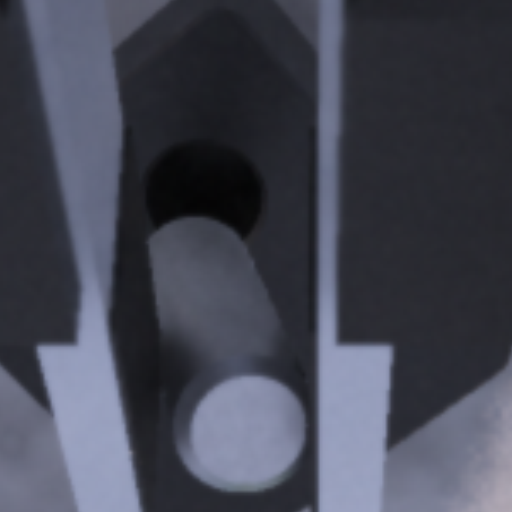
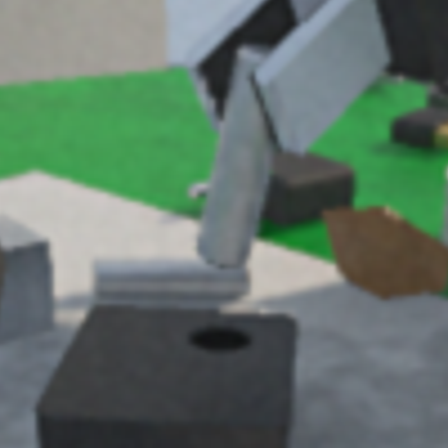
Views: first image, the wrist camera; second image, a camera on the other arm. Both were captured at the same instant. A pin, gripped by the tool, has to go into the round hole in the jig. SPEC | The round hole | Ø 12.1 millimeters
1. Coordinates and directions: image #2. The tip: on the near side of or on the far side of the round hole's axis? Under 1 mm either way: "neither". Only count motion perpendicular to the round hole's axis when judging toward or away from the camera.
neither
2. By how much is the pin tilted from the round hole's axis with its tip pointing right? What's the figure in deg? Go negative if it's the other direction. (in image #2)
-11
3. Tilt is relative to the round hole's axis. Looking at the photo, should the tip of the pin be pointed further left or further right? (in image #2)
It should be pointed further right.
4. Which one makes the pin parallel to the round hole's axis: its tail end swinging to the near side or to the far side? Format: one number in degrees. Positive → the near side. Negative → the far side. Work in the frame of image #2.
-2
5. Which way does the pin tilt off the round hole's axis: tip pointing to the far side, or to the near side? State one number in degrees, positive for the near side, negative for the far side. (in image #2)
-2
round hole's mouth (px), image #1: (203, 201)
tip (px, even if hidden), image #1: (193, 269)
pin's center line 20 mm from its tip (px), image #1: (216, 336)
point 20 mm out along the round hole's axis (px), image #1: (191, 279)
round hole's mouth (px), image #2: (221, 337)
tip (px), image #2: (221, 259)
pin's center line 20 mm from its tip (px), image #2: (242, 164)
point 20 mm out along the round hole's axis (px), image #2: (221, 245)
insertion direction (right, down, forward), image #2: [-0.05, 0.89, 0.45]
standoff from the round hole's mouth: 17.1 mm
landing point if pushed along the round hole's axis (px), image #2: (220, 338)
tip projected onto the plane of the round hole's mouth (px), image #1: (203, 203)
